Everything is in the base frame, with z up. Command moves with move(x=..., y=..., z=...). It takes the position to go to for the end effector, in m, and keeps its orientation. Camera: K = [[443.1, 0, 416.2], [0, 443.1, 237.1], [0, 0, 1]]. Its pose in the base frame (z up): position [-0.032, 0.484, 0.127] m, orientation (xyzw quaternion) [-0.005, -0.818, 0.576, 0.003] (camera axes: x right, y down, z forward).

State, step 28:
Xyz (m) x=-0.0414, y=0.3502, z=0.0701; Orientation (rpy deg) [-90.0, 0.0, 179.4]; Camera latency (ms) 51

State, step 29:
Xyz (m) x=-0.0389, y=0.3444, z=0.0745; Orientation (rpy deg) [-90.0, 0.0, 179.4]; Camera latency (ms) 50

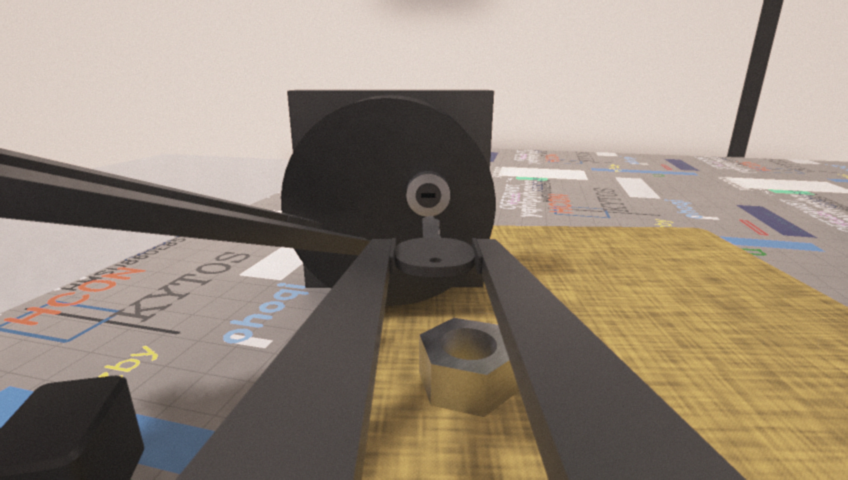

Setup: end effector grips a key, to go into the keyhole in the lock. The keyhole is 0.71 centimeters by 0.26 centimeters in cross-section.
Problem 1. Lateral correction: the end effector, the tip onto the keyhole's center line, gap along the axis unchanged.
move(x=-0.0389, y=0.3444, z=0.0745)
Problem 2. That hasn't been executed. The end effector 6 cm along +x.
move(x=0.0211, y=0.3444, z=0.0745)
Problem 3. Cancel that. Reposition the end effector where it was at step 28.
move(x=-0.0414, y=0.3502, z=0.0701)
